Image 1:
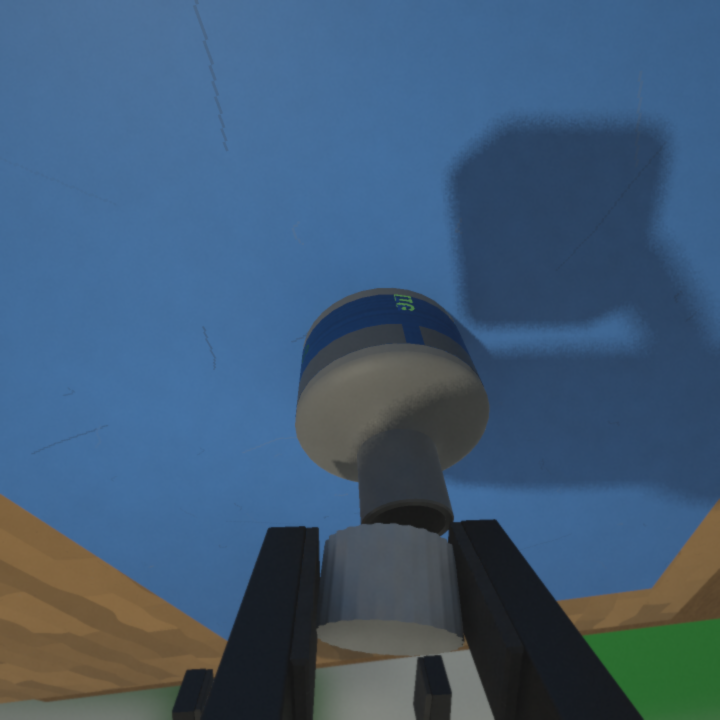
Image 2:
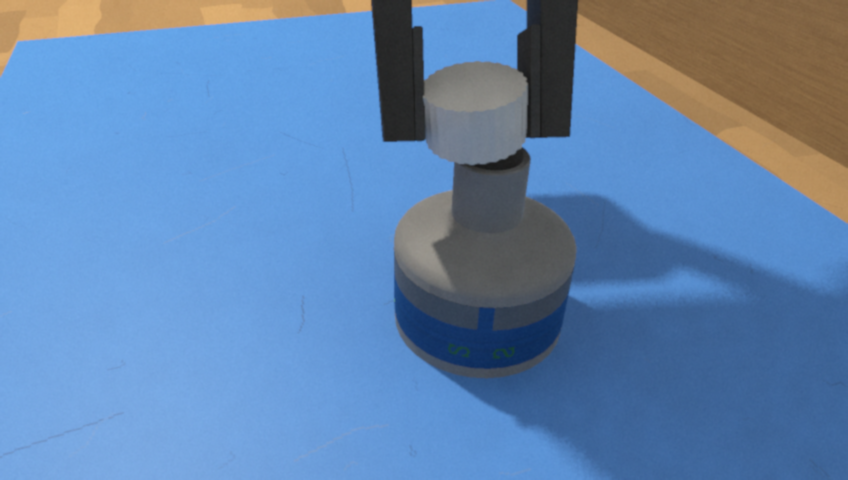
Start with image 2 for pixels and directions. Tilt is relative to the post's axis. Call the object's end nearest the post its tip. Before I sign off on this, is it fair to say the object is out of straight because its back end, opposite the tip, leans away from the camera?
No

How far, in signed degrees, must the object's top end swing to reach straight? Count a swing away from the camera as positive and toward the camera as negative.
+5°

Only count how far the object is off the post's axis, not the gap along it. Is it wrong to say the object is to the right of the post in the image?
Yes

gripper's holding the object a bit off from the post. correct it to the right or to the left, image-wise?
to the right

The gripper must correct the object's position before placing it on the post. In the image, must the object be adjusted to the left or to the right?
To the right

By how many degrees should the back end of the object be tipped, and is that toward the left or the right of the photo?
6°, toward the right.

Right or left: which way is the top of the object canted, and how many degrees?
Left, 6 degrees

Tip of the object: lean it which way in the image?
Left
